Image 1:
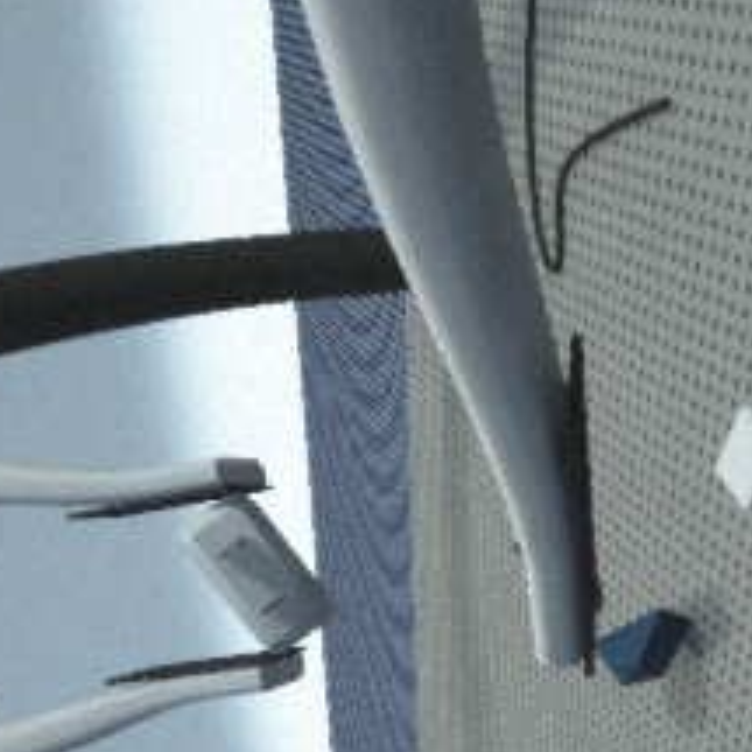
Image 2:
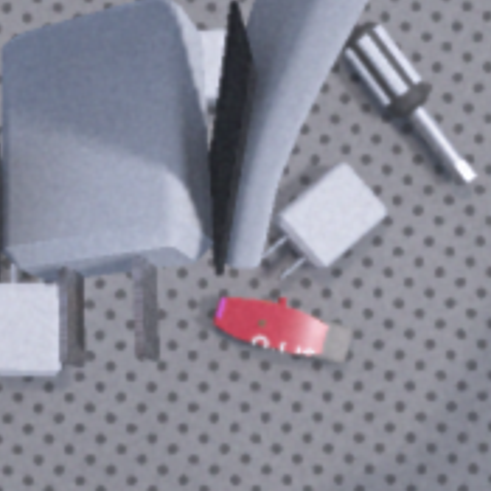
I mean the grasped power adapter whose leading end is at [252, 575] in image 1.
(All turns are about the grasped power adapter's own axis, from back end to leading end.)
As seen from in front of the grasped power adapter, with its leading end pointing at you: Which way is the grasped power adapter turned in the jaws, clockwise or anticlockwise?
Anticlockwise

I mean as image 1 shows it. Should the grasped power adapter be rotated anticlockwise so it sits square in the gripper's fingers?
No

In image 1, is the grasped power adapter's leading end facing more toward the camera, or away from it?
Toward
